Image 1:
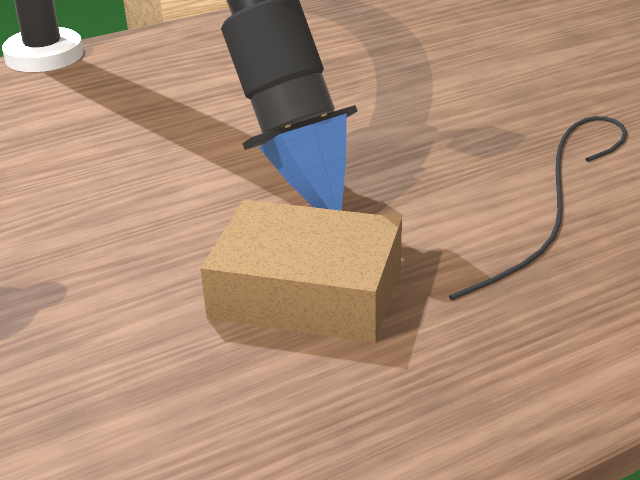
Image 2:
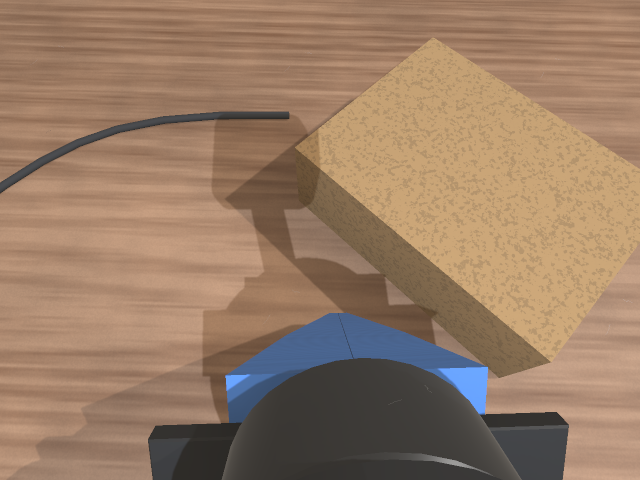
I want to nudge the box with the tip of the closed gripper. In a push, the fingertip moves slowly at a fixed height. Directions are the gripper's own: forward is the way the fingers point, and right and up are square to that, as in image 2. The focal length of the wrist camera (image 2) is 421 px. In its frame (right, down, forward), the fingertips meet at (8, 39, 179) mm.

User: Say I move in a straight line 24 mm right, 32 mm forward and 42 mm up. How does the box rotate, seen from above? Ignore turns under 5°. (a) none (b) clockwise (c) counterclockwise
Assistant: b
